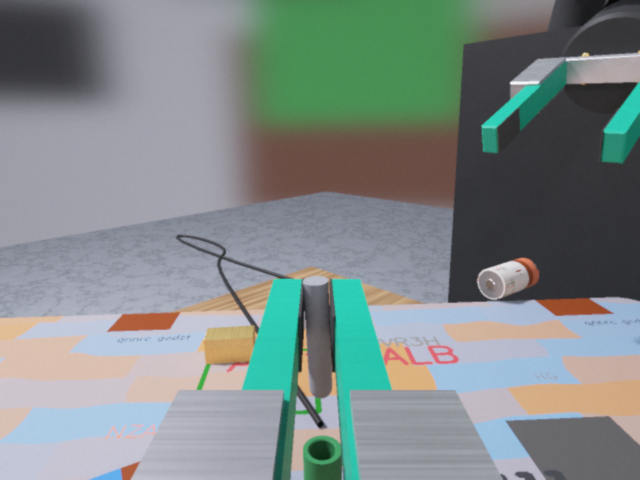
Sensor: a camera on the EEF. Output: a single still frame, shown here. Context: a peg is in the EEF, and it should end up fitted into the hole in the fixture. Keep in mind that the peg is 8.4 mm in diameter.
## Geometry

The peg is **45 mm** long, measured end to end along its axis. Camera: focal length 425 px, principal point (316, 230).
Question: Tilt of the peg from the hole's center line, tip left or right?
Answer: Right
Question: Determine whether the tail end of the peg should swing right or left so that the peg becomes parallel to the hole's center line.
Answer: Right
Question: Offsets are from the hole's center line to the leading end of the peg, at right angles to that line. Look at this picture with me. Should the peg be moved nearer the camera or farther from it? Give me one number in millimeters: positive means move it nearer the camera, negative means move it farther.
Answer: +1.4 mm
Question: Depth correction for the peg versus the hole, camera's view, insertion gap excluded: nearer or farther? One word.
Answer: nearer
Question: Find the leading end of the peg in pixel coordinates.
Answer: (321, 396)
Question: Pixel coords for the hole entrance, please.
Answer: (322, 449)
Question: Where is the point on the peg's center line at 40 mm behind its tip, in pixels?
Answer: (316, 294)
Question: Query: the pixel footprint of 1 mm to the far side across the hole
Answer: 2.0
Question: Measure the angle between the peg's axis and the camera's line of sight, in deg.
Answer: 53°
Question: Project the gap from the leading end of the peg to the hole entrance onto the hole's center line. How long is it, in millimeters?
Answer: 21.6 mm
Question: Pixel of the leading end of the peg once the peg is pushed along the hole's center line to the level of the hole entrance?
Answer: (322, 446)
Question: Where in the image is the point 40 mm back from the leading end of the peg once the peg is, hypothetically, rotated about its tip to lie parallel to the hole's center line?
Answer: (319, 292)
